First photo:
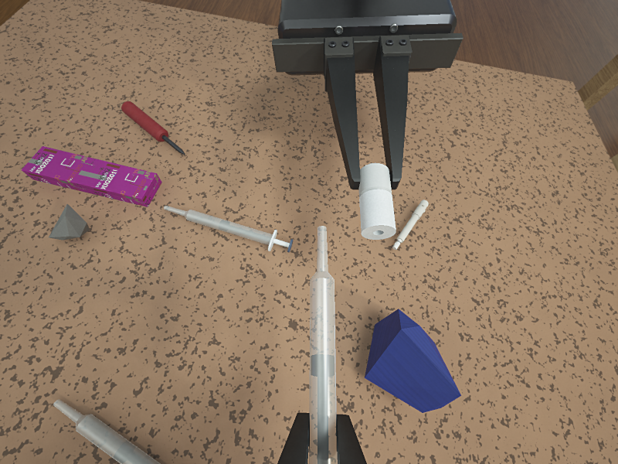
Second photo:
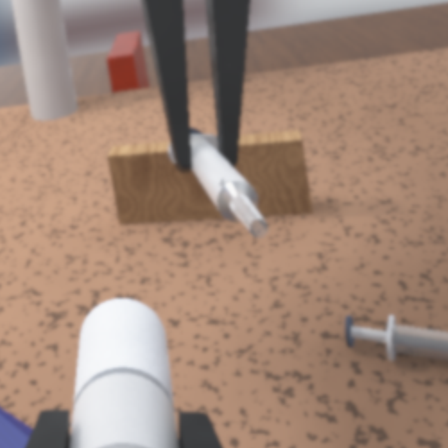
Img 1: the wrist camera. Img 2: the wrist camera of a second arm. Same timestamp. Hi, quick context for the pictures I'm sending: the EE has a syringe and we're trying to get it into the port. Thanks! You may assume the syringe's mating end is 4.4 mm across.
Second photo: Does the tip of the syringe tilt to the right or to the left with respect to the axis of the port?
Right

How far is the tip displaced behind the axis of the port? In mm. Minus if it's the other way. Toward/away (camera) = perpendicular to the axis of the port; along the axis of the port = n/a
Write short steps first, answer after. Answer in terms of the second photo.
The second photo: tip at [258, 228], port at [123, 340]
The first photo: tip at [322, 227], port at [378, 232]
Let g be the gap along the axis, d the offset away from the second photo's camera, and s the offset to the right in the second photo
s ≈ 29.6 mm
In the second photo it looks 19.3 mm out along the axis: 0.54 g - 0.83 d + 0.17 s = 19.3
In the first photo it looks -4.1 mm out along the axis: 0.91 g + 0.39 d - 0.17 s = -4.1
Solving: g = 6.6 mm, d = -12.9 mm
So: -12.9

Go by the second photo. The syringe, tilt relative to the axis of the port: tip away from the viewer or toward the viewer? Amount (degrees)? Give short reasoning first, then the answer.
Tip at [258, 228]
50 mm back along its center line: [217, 175]
If it were straight, that would be at [219, 146]
The difference has a component of 27.9 px away from the viewer
At about 3.64 px/mm, that's 27.9 / 3.64 = 7.7 mm
Its tail end leans asin(7.7 / 50) = 9° that way, so its tip points toward the viewer
So: Toward, 9°

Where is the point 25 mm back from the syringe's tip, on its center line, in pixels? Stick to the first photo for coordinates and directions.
[322, 289]

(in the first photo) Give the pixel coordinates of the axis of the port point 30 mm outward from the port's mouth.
[383, 296]

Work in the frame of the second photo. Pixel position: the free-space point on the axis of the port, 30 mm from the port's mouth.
[122, 261]

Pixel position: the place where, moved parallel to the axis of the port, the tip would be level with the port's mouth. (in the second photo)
[266, 244]

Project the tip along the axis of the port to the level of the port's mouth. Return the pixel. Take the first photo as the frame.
[322, 213]
